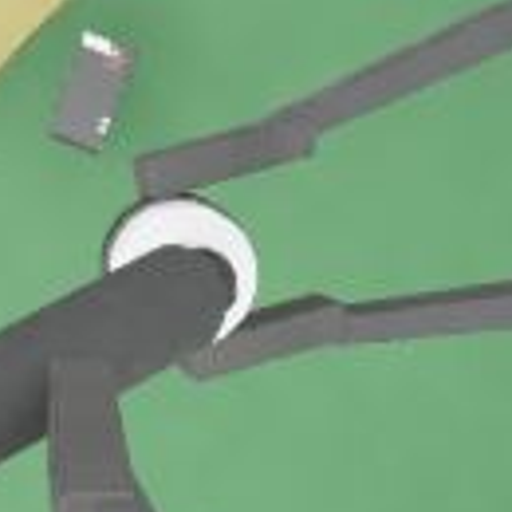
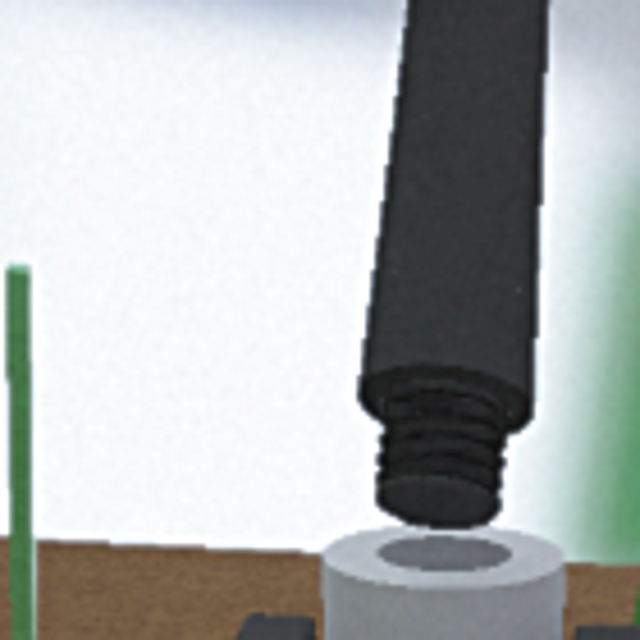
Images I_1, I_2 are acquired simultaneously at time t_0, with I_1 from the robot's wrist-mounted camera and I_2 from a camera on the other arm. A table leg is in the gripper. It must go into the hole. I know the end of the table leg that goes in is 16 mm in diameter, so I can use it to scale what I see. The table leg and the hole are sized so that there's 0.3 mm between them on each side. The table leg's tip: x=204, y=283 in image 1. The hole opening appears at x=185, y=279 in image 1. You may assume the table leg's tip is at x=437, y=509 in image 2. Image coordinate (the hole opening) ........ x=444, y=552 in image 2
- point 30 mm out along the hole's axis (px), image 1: x=208, y=305
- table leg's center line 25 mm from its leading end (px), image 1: x=147, y=315
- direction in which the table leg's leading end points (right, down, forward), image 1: [0.54, -0.34, 0.77]
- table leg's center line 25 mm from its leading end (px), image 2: x=453, y=315
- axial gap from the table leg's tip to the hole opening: 6.1 mm
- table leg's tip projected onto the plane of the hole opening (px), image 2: x=437, y=559
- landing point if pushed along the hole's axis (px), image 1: x=200, y=278
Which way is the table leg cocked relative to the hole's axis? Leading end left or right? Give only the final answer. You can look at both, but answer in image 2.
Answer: left
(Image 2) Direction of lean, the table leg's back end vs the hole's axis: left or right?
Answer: right
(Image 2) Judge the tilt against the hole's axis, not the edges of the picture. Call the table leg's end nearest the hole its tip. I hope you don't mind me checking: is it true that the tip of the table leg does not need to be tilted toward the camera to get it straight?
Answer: Yes
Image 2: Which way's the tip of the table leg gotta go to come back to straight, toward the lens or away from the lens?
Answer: Away
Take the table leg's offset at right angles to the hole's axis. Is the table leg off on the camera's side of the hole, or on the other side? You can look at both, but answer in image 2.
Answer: the camera's side
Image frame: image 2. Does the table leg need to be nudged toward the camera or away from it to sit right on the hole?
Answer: Away from it
